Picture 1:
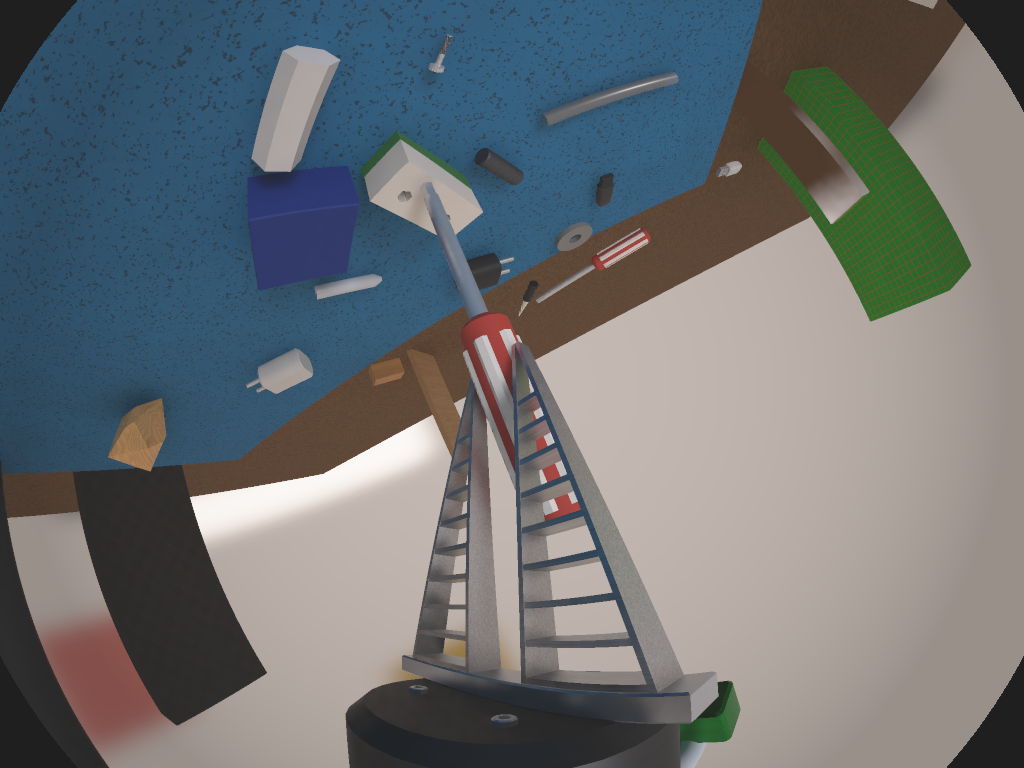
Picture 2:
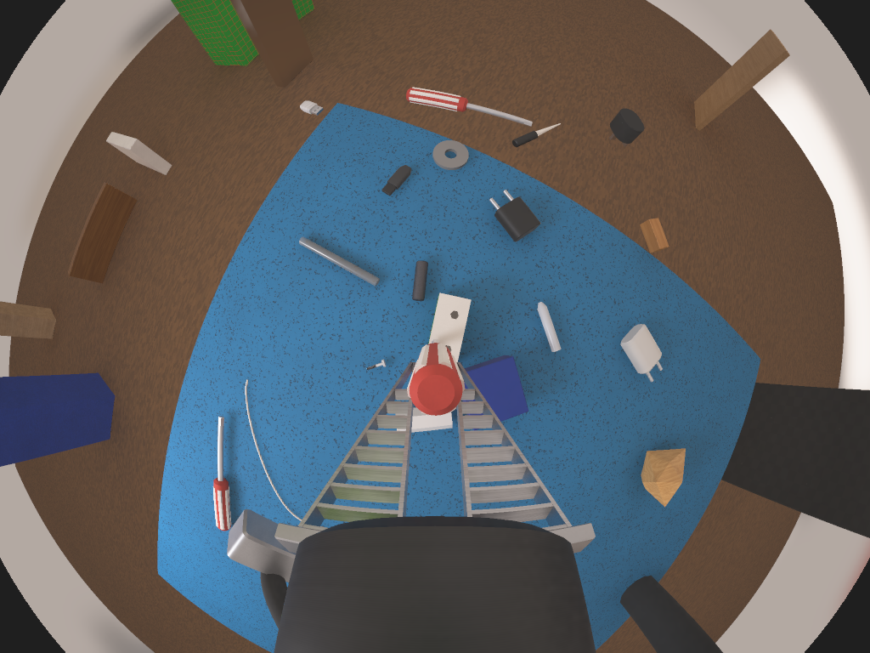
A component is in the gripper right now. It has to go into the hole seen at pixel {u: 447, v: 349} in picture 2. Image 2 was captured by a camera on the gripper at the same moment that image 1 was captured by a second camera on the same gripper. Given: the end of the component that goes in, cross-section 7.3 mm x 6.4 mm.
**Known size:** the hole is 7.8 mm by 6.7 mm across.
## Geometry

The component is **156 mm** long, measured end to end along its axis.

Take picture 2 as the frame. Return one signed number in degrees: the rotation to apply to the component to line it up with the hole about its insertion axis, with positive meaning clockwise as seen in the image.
12.1

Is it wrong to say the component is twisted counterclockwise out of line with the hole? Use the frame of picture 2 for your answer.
No

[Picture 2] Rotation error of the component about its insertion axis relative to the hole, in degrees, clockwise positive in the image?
-12.1

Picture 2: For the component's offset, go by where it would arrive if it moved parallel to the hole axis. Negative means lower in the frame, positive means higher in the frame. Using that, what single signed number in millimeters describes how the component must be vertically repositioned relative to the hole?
-6.0 mm

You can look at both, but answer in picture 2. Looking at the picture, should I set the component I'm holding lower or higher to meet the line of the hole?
lower

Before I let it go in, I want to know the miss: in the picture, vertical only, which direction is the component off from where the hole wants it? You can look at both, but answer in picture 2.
Up

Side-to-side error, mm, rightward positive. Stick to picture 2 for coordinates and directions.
-10.1 mm

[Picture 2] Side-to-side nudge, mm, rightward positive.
10.1 mm
